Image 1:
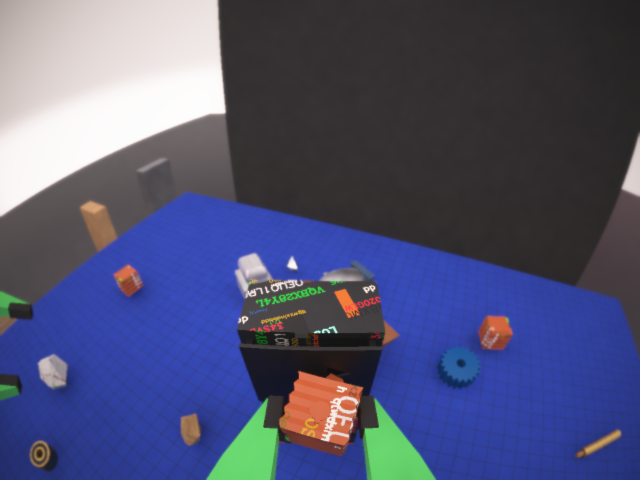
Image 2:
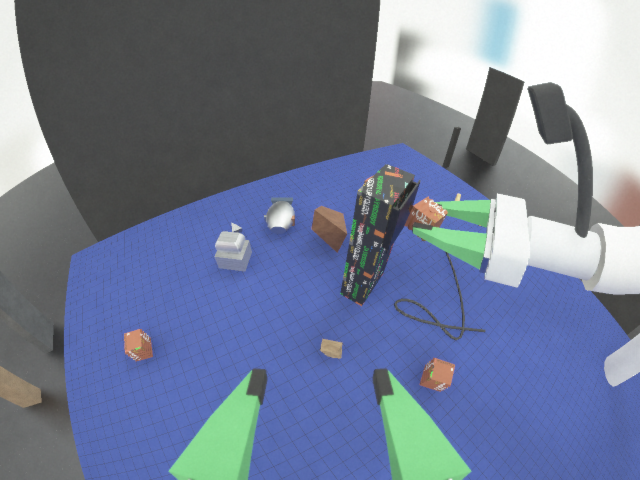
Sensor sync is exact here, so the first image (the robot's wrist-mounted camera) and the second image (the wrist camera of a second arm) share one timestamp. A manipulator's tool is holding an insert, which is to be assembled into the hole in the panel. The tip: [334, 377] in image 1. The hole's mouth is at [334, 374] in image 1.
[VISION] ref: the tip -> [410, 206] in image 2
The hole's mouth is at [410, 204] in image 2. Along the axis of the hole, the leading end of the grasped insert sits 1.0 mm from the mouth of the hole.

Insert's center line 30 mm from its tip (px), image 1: [315, 434]
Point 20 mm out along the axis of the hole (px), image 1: [335, 412]
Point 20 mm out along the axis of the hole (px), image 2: [428, 213]
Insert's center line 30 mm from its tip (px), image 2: [433, 224]
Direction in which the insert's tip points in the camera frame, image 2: [-0.63, -0.62, 0.47]
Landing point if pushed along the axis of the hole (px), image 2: [409, 206]
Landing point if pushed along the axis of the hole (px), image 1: [334, 375]
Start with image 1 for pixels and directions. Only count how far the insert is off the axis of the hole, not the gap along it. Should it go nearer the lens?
Yes
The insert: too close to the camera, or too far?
Too far
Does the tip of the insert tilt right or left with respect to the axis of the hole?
Right
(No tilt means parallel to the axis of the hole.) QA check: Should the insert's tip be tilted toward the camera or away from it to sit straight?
The tip should be tilted 4° away from the camera.
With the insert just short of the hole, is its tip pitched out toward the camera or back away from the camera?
Out toward the camera
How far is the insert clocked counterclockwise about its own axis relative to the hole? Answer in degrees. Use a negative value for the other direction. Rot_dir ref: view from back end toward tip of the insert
0
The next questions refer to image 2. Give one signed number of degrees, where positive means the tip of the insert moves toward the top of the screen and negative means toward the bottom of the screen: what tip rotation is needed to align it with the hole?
-13
